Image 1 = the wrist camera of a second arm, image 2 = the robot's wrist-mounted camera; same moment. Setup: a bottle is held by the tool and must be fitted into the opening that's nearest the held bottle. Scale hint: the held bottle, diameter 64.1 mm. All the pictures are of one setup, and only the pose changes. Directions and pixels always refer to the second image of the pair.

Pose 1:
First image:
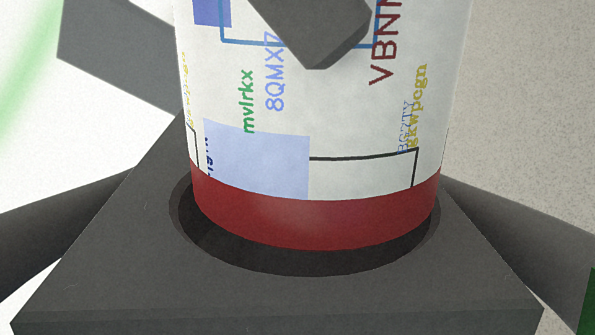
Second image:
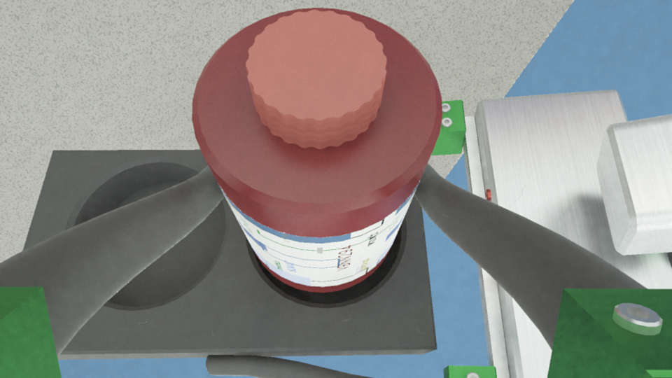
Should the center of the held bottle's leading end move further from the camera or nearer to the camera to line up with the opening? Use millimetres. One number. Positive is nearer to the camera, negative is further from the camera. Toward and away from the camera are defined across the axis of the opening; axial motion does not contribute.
3
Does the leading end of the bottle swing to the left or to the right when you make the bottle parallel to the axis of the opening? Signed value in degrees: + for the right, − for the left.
0
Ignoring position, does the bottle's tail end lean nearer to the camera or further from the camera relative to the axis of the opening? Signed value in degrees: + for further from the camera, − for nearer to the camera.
0
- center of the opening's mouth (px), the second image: (326, 225)

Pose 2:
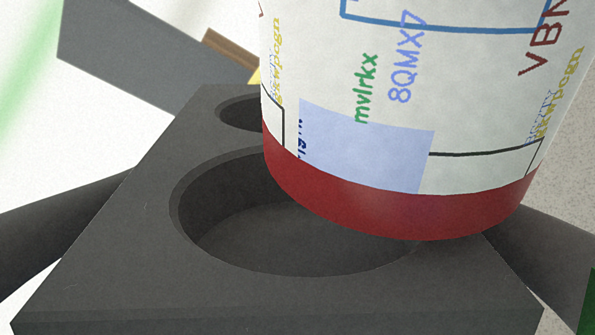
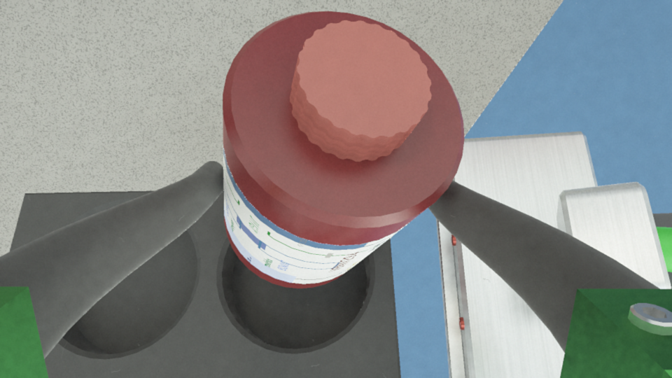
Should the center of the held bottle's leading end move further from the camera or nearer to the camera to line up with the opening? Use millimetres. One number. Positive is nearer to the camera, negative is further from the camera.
20
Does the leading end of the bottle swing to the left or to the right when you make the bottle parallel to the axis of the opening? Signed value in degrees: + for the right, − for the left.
12
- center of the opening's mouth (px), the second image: (296, 269)

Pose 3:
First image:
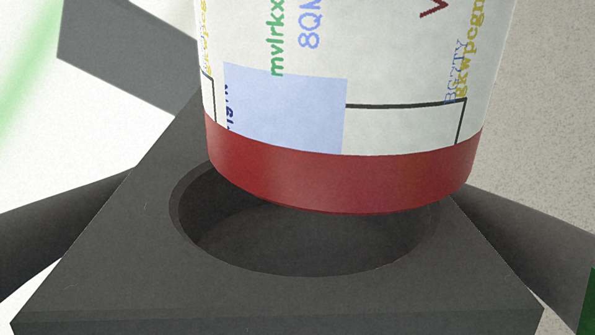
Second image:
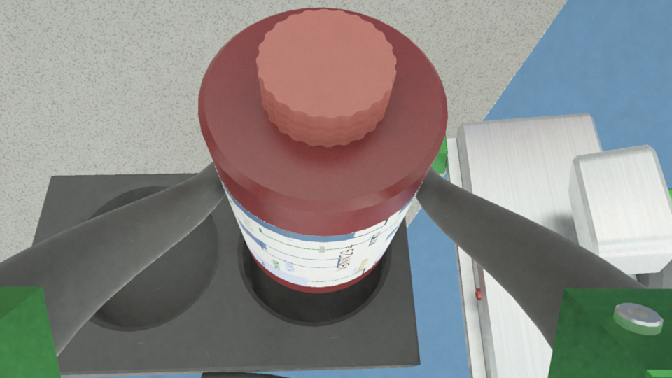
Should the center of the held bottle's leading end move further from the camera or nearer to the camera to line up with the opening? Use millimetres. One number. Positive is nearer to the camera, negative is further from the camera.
8
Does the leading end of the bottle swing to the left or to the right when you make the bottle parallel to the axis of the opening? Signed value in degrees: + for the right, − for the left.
3
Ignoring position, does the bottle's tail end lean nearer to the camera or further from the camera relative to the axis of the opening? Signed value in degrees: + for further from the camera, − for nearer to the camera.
0
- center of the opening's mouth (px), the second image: (314, 246)
